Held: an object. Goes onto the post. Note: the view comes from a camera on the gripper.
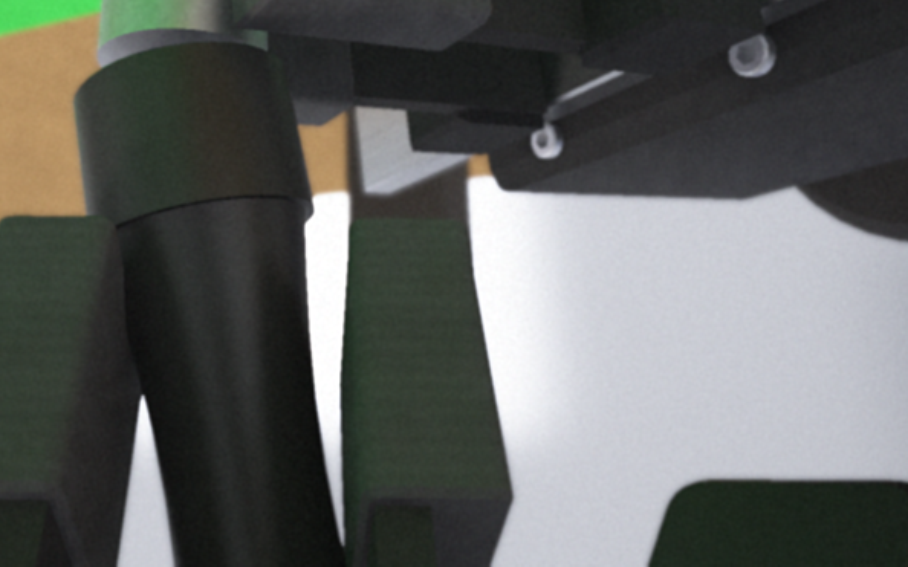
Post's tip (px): (182, 63)
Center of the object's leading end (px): (181, 89)
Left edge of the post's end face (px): (97, 58)
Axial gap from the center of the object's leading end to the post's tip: 2.7 mm
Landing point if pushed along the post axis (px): (182, 63)

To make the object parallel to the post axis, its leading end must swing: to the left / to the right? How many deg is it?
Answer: 11 deg right

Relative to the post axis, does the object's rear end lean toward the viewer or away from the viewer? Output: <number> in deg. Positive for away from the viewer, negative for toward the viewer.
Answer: -3
